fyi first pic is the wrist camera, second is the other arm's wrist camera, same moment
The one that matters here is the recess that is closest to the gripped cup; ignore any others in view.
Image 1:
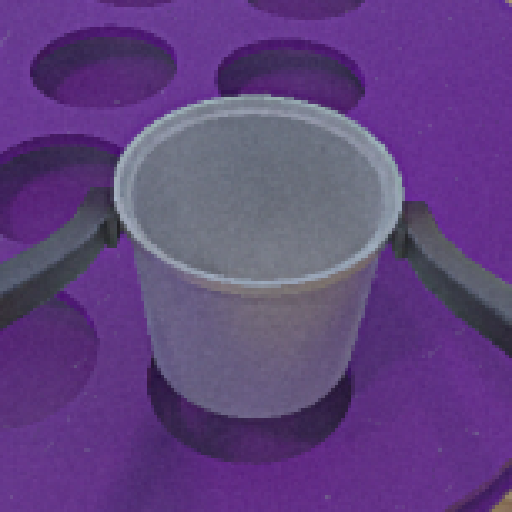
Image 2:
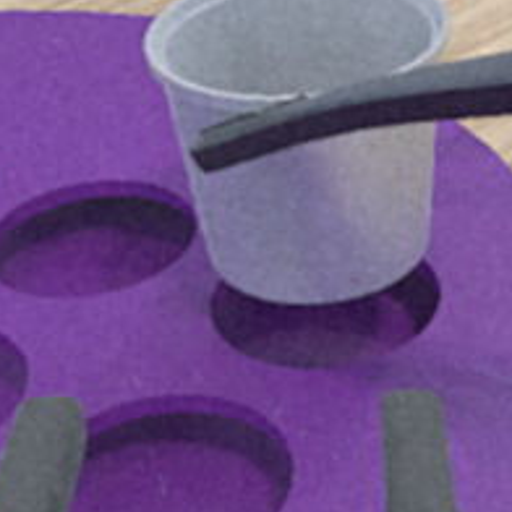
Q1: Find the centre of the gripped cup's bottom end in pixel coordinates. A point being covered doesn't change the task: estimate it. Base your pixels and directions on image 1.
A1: [252, 338]
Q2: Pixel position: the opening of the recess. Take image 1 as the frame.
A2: [250, 378]
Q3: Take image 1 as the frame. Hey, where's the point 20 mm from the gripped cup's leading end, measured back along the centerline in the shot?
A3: [255, 256]
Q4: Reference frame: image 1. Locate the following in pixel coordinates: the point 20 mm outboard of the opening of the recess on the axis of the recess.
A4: [253, 303]
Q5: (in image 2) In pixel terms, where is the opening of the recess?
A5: [325, 296]
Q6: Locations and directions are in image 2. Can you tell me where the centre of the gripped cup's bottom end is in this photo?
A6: [319, 238]
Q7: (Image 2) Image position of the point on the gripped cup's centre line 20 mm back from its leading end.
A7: [307, 125]
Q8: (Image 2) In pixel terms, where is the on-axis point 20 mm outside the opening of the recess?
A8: [314, 190]
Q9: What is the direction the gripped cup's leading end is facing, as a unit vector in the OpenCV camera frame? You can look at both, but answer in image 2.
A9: [0.06, 0.79, 0.61]
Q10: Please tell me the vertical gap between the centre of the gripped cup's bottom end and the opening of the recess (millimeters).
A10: 11.2
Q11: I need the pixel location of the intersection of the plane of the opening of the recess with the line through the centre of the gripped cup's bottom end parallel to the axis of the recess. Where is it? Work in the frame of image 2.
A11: [325, 296]
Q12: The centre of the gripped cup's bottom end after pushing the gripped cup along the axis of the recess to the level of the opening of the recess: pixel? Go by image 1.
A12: [250, 378]
